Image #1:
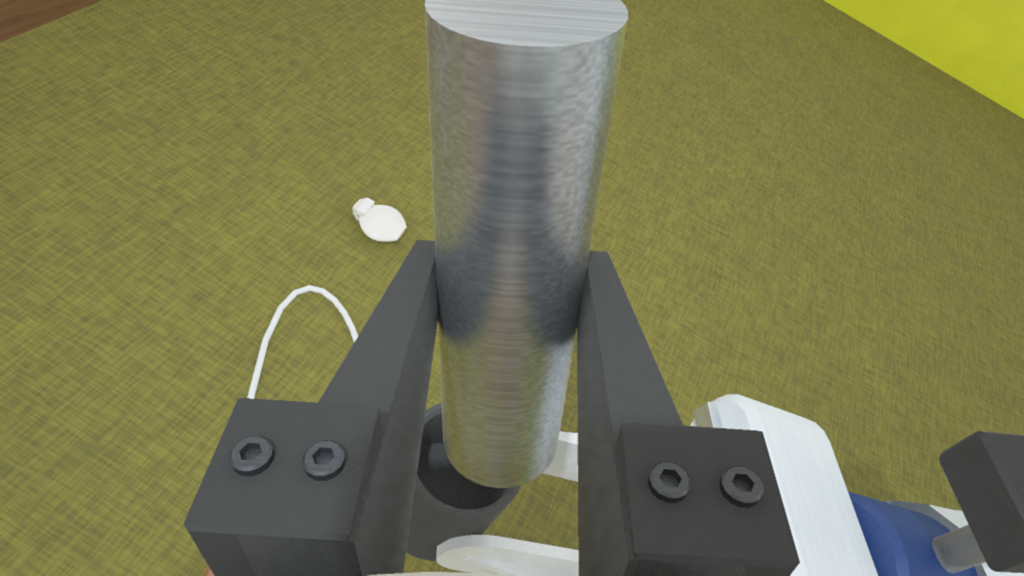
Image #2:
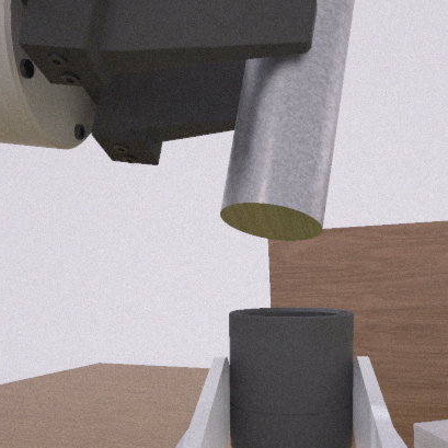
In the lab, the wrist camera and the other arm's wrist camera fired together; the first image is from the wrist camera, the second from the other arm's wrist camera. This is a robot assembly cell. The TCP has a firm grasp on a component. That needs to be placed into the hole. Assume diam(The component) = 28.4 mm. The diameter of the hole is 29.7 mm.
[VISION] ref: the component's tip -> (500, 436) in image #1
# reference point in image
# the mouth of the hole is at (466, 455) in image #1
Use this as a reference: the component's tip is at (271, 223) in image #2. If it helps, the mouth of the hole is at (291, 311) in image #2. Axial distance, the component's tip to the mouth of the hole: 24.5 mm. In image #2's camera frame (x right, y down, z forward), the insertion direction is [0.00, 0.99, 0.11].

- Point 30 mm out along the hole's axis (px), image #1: (500, 405)
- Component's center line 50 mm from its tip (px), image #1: (509, 288)
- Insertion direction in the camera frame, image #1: [-0.33, 0.60, 0.73]
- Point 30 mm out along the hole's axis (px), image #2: (291, 203)
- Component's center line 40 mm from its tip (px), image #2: (292, 90)
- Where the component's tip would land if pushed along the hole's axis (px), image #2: (271, 312)
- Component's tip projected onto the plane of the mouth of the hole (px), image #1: (472, 475)
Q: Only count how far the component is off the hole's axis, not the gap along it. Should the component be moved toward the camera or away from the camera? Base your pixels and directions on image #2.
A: away from the camera
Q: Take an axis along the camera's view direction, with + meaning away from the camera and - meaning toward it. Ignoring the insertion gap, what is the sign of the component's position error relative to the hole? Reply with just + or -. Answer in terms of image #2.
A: -
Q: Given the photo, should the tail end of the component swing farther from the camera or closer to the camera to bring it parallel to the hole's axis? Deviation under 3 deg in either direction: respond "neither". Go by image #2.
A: Closer
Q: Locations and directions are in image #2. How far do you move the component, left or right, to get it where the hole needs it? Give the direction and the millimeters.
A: 6 mm right
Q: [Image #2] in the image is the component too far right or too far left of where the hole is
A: too far left
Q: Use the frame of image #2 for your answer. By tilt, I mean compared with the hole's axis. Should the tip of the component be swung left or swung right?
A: It should be swung right.
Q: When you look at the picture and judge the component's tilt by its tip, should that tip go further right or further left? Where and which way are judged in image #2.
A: The tip should go further right.
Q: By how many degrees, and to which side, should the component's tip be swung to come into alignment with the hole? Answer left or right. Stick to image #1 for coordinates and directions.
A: 16.3 degrees, left
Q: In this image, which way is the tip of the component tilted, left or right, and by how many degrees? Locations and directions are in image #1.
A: Right, 16.3 degrees
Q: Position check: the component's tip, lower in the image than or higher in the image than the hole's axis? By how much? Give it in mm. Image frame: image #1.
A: Lower, 5 mm
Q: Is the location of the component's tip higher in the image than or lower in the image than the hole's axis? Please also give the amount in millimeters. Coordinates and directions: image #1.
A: Lower, 5 mm
